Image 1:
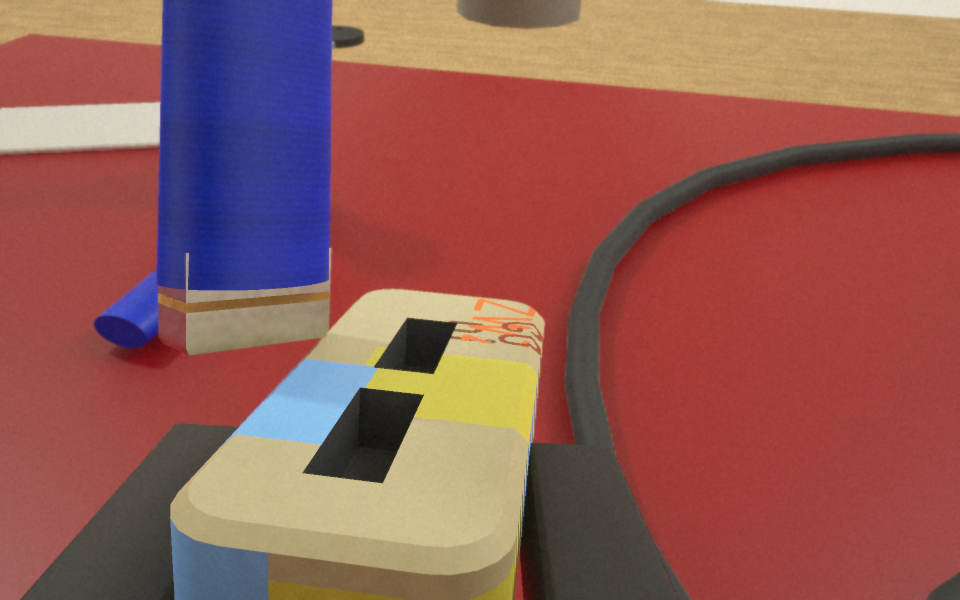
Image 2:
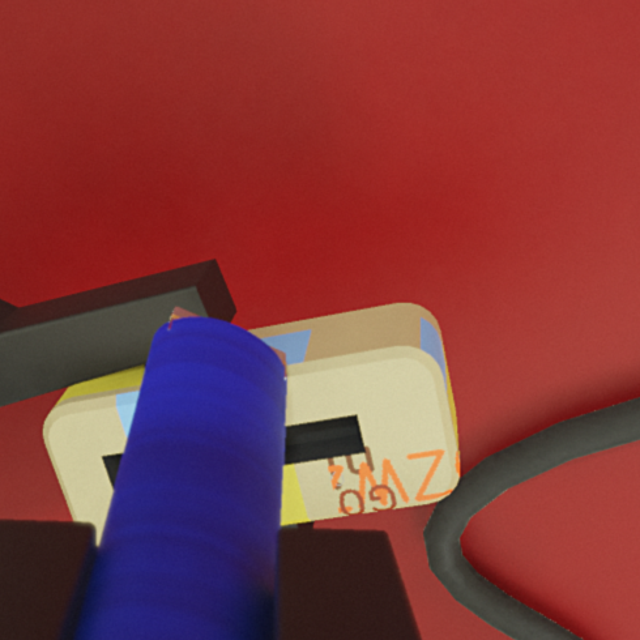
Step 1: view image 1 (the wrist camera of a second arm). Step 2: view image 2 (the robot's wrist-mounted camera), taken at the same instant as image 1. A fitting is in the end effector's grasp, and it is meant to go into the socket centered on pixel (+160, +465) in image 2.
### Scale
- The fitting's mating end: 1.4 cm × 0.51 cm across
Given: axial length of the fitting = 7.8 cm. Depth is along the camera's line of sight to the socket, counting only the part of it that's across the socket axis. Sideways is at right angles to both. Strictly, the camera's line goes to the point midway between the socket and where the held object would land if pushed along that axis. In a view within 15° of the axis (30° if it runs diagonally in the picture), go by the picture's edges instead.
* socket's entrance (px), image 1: x=370, y=429
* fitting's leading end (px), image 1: x=247, y=340
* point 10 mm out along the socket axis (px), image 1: x=373, y=301
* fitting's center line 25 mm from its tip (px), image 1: x=251, y=54
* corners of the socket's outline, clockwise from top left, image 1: x=359, y=387, x=424, y=394, x=382, y=483, x=302, y=473
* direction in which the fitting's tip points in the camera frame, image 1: [-0.07, 0.98, 0.17]
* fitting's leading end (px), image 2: x=222, y=347
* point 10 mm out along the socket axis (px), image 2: x=141, y=507
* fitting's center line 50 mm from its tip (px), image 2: x=188, y=579
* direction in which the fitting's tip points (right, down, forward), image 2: [-0.03, -0.38, 0.93]
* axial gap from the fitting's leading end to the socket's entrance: 1.0 mm
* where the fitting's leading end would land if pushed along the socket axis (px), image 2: x=224, y=344
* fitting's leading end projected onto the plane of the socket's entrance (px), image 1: x=247, y=350
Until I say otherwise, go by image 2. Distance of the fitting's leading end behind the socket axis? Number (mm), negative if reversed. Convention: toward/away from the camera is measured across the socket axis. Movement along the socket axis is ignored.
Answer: -19.1
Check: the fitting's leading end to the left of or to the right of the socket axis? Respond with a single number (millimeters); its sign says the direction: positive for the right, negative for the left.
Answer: 0.9
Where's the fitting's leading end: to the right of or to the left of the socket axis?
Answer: right
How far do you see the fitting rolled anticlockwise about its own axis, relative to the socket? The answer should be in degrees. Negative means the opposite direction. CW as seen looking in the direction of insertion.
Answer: -37.7
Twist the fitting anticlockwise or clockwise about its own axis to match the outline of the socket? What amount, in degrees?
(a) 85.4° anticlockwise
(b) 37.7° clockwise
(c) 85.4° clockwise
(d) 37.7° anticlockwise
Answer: d
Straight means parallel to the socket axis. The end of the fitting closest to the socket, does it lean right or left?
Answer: It leans left.
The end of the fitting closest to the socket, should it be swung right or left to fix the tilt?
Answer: It should be swung right.
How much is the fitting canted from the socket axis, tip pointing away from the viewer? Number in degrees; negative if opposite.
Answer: 5.4
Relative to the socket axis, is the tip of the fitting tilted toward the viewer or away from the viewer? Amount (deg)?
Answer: away, 5.4°
